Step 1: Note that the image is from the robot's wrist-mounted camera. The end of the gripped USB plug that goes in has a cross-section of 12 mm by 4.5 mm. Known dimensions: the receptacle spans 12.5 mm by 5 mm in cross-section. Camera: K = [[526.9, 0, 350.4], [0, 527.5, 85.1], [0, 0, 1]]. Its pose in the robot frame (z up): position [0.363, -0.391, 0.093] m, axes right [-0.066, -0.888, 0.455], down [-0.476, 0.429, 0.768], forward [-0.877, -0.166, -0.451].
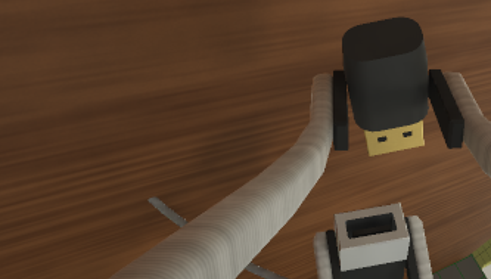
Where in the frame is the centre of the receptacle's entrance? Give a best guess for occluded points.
[370, 225]

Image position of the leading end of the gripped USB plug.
[394, 142]

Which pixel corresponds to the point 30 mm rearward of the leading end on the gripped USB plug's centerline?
[383, 48]

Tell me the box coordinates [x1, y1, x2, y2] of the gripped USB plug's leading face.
[365, 129, 424, 157]

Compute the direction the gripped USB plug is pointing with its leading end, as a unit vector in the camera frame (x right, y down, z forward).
[0.13, 0.63, 0.77]

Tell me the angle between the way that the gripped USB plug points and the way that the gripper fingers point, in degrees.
65°

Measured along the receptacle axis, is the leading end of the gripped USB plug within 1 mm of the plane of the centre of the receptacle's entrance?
no

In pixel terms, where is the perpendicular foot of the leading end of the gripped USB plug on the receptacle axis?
[373, 163]

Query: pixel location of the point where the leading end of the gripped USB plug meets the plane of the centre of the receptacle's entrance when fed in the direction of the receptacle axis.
[388, 207]

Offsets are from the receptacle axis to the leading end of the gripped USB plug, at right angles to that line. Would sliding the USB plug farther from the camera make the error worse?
Yes

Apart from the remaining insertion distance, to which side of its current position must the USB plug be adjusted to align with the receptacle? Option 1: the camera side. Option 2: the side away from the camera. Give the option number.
1

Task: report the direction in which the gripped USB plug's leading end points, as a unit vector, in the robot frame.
[-0.98, 0.03, 0.19]

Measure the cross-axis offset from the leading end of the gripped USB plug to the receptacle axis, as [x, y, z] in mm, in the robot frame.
[1.3, 6.4, 2.4]

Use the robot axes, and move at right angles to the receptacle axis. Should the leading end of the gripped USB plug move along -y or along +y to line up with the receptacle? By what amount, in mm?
+y, 6.4 mm

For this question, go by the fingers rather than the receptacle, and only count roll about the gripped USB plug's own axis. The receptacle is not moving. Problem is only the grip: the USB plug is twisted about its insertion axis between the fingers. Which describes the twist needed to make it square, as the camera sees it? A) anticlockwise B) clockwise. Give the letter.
B

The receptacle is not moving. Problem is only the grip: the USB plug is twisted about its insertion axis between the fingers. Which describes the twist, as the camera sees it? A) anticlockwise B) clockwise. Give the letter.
A

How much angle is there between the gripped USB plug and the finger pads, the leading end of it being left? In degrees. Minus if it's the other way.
-8

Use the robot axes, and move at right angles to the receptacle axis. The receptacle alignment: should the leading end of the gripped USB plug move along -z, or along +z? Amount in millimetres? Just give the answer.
+z, 2.4 mm

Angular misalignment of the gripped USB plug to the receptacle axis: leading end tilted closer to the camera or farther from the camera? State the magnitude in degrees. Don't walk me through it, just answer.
farther, 2°

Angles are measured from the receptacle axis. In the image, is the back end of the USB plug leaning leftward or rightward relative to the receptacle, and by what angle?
Leftward, 7°

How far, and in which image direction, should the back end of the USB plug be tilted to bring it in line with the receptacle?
7° to the right
